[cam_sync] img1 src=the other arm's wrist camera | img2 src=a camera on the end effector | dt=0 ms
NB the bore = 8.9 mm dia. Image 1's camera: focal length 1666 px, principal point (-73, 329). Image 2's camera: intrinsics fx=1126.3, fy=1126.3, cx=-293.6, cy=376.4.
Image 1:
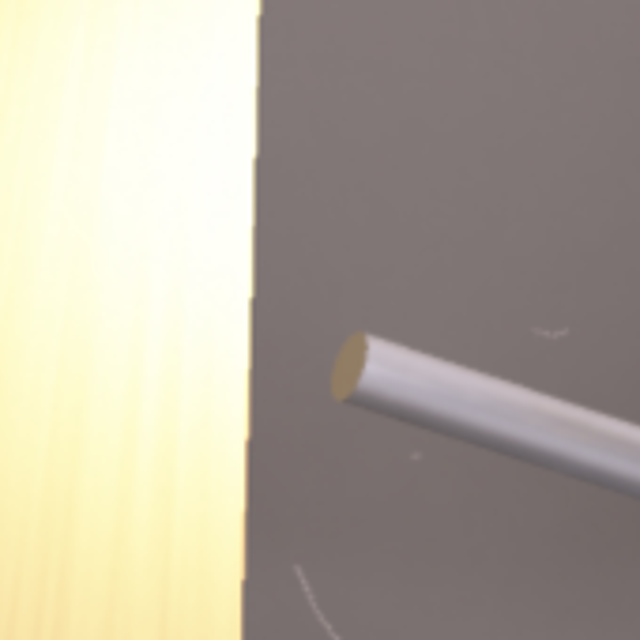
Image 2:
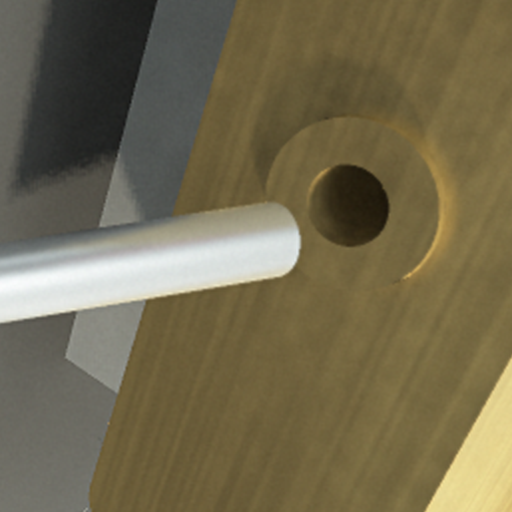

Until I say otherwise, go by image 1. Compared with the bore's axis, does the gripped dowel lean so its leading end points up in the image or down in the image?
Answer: up
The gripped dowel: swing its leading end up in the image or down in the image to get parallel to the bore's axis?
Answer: down
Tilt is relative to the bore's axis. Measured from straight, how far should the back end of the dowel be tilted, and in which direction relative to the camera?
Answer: 14°, toward the camera
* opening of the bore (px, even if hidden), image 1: (226, 352)
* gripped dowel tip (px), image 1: (349, 366)
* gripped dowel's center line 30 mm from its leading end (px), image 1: (596, 449)
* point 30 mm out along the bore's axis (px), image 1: (513, 390)
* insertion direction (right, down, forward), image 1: [-0.99, -0.13, 0.07]
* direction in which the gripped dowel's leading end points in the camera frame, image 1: [-0.94, -0.30, -0.17]
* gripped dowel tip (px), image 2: (272, 239)
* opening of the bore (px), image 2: (346, 205)
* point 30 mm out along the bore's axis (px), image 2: (155, 285)
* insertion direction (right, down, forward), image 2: [0.85, -0.32, 0.43]
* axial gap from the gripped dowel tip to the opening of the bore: 13 mm
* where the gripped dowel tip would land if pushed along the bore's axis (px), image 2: (348, 207)
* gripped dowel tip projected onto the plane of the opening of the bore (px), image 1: (227, 350)
